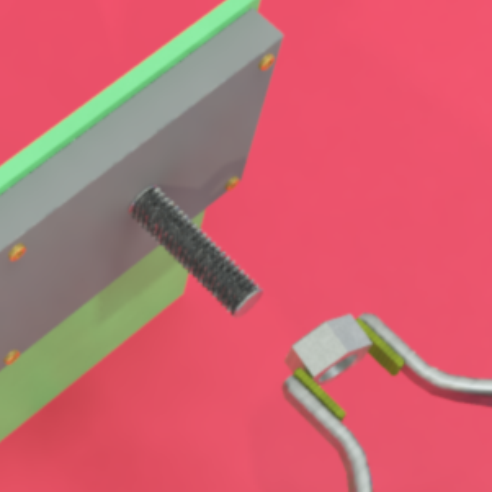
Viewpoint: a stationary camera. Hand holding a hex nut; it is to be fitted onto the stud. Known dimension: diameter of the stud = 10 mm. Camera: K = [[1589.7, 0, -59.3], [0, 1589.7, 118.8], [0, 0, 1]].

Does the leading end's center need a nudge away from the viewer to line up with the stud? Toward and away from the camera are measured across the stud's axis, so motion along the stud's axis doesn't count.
yes
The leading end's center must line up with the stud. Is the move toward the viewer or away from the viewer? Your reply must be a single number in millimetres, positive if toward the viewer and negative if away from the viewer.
-8.8
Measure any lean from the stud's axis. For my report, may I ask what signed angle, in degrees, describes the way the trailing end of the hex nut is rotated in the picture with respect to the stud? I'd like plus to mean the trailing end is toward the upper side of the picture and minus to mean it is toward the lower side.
-10°
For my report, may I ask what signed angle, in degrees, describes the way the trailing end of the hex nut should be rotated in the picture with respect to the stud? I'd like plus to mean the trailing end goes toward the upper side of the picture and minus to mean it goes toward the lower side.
+10°
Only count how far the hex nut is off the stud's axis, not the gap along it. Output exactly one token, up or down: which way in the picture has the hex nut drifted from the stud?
up
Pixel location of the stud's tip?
(249, 304)
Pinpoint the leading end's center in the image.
(316, 336)
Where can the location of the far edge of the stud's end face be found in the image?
(252, 307)
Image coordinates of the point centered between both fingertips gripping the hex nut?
(323, 349)
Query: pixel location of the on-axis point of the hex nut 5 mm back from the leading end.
(329, 354)
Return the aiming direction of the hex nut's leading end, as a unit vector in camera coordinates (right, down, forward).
[-0.49, -0.76, 0.44]
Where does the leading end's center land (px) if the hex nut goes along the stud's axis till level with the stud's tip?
(260, 282)
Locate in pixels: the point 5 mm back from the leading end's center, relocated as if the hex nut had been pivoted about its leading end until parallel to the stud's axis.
(332, 352)
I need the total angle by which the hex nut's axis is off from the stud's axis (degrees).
10°
